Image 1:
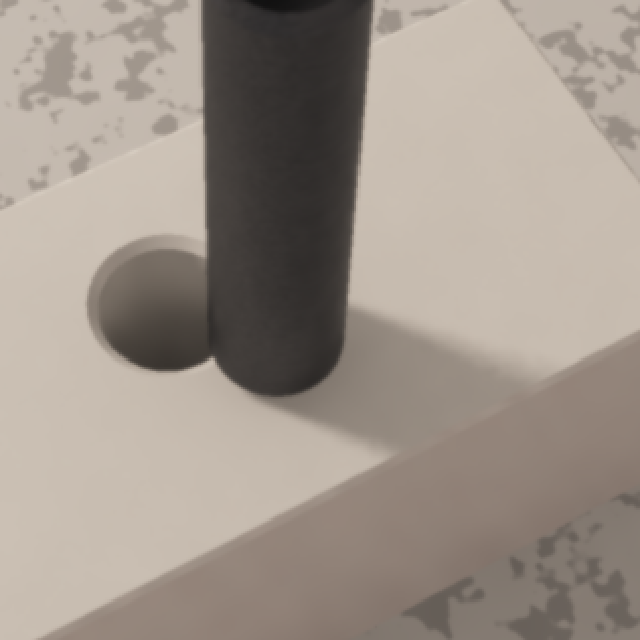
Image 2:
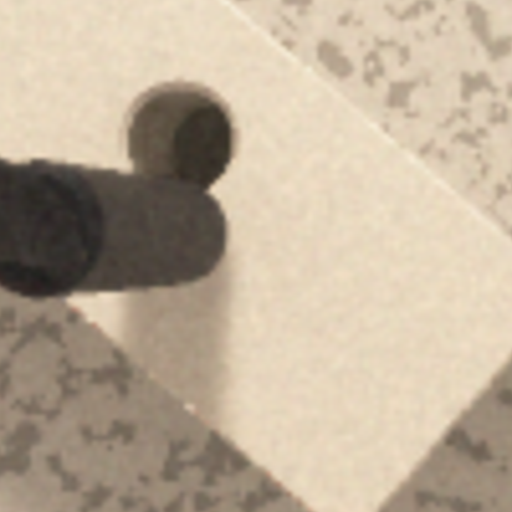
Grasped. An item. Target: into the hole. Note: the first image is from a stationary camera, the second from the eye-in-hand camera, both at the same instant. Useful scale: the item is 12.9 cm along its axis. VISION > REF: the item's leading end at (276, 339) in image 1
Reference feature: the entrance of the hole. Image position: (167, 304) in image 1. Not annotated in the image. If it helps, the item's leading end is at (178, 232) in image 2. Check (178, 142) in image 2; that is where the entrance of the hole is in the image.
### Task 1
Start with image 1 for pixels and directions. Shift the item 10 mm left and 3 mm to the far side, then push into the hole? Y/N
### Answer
No. Swing the item's rear end 2.8° to the far side, pivoting on its leading end. Then make that move, and guide it straight in.
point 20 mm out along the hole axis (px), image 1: (168, 181)
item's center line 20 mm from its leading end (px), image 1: (279, 228)
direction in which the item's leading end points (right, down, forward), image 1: [0.00, 0.56, 0.83]
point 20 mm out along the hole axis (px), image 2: (148, 135)
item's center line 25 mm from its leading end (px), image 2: (125, 231)
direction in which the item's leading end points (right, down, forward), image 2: [0.14, 0.01, 0.99]
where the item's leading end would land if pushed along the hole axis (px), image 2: (178, 232)
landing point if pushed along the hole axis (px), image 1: (275, 341)
